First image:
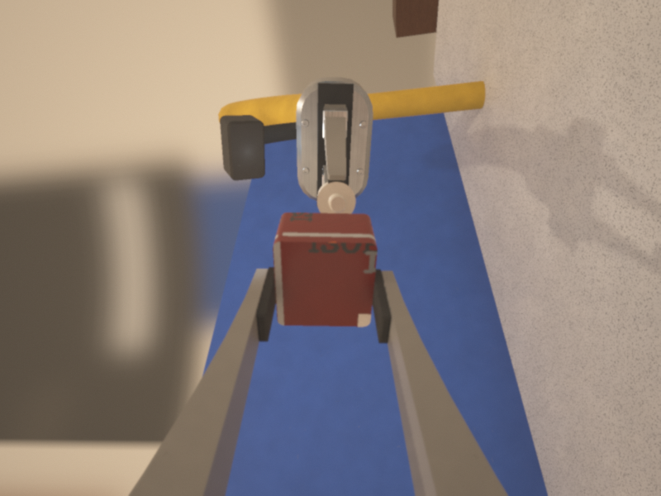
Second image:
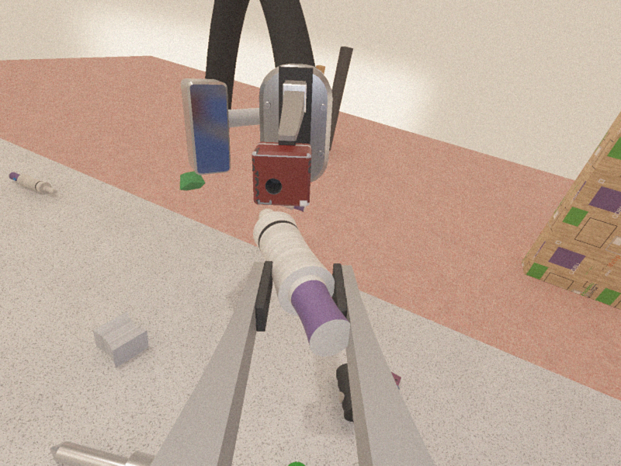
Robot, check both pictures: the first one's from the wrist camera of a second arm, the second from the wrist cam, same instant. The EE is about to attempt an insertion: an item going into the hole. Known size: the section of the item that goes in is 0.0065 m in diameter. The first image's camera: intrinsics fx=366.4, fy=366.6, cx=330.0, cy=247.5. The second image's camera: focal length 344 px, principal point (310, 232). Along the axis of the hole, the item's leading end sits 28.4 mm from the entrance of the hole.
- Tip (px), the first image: (338, 204)
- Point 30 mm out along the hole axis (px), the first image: (334, 202)
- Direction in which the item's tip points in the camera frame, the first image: [0.03, 0.19, -0.98]
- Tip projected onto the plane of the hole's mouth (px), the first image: (340, 240)

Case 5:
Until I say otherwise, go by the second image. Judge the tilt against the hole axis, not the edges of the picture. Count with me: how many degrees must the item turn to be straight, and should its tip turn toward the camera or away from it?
6 degrees, toward the camera.
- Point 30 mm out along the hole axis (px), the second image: (266, 213)
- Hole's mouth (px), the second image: (273, 186)
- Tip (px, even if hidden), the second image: (266, 215)
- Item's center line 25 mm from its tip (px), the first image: (335, 200)
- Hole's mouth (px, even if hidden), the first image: (335, 240)

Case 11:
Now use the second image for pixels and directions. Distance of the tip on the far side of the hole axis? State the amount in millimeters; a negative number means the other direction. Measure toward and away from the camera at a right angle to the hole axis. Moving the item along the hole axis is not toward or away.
1.4

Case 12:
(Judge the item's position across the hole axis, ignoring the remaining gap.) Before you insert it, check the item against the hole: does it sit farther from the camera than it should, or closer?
Farther
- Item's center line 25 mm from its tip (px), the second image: (282, 245)
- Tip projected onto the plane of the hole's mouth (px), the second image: (273, 189)

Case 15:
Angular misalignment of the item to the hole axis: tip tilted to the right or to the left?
Left

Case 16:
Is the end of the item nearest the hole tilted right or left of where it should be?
left

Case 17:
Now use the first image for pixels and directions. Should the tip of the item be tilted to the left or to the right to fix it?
The tip should be tilted to the left.

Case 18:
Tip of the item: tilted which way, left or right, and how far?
2° to the right
